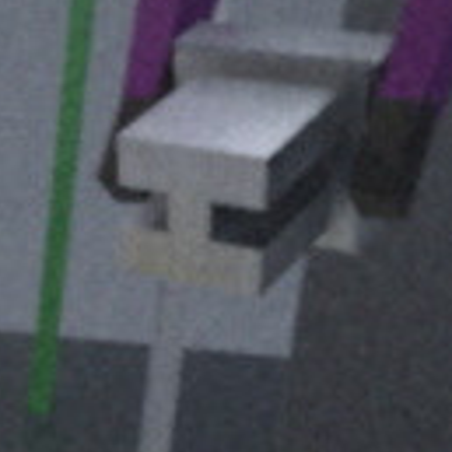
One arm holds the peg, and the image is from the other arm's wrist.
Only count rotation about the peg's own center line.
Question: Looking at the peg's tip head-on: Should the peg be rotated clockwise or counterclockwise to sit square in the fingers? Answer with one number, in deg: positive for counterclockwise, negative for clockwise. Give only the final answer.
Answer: +5

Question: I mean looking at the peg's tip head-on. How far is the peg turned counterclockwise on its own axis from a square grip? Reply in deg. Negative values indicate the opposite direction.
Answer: -5

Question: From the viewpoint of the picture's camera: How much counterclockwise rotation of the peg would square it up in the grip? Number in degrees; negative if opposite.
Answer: +5
